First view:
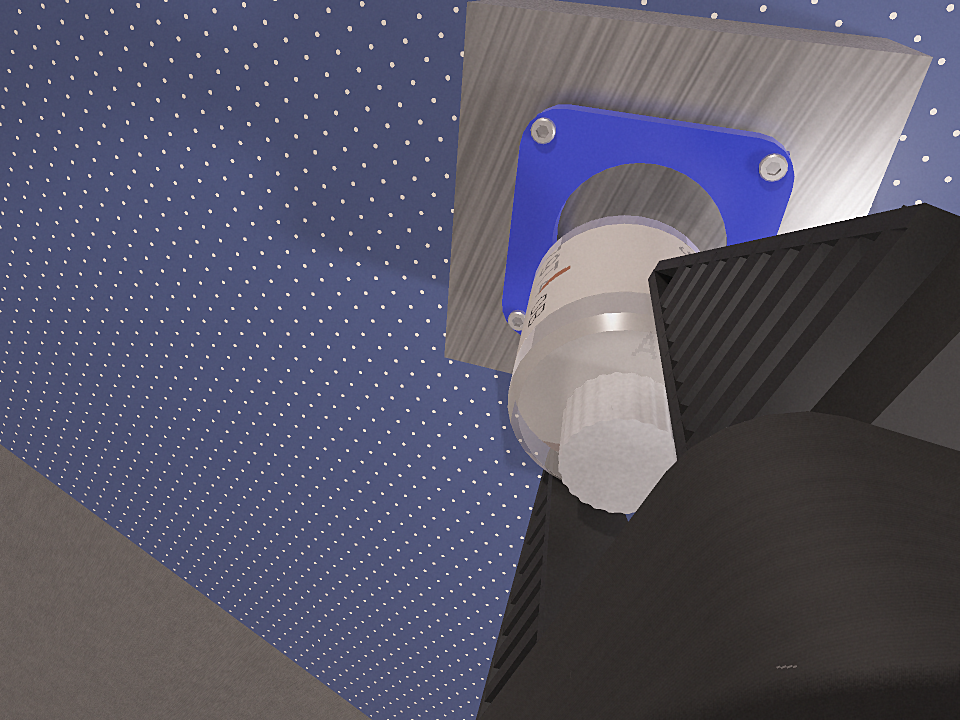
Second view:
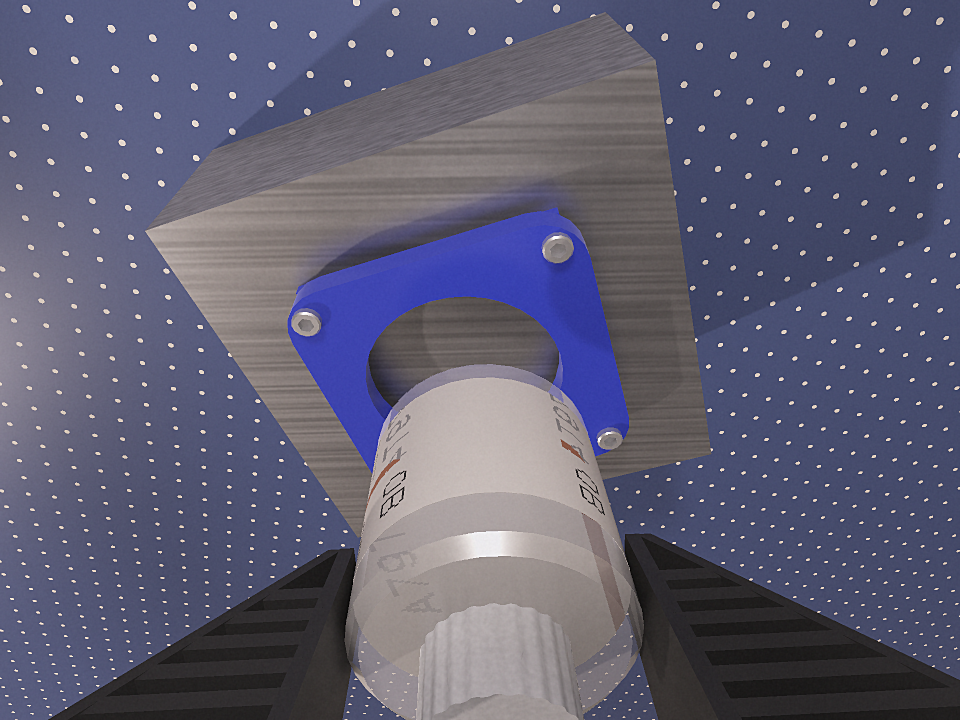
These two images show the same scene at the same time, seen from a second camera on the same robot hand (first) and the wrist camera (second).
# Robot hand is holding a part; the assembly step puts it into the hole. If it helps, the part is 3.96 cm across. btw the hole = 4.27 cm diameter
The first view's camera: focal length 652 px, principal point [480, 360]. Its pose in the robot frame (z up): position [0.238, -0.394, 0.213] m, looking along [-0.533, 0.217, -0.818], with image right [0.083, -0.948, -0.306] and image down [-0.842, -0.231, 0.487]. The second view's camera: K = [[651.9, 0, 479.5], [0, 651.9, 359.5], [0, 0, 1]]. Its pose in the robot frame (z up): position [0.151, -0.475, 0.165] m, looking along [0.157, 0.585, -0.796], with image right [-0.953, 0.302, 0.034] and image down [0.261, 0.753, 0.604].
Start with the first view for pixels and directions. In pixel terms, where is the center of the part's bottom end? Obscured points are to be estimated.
[619, 295]
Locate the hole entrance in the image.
[635, 249]
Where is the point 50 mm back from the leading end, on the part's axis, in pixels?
[621, 439]
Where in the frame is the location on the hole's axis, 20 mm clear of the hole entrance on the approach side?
[626, 280]
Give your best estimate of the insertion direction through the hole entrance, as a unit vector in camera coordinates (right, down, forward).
[0.31, -0.49, 0.82]
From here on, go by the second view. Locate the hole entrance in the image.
[464, 380]
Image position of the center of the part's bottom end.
[483, 449]
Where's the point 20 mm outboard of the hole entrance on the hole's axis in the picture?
[466, 445]
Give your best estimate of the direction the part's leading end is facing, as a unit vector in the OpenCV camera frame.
[-0.03, -0.48, 0.88]
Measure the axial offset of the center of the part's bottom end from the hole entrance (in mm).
21.6 mm
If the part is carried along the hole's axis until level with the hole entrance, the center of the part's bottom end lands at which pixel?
[479, 378]
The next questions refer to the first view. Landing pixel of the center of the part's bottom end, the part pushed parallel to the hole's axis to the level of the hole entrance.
[631, 260]
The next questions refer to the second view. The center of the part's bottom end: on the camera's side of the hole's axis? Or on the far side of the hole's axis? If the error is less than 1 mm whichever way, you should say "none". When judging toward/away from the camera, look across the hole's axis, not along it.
none
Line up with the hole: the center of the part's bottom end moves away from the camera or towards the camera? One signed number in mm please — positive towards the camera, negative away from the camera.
-0.4
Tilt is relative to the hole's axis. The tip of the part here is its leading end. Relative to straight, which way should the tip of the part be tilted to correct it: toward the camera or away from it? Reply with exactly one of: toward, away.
toward
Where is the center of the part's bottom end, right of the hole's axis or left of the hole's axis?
Right
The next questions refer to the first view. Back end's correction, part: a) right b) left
b
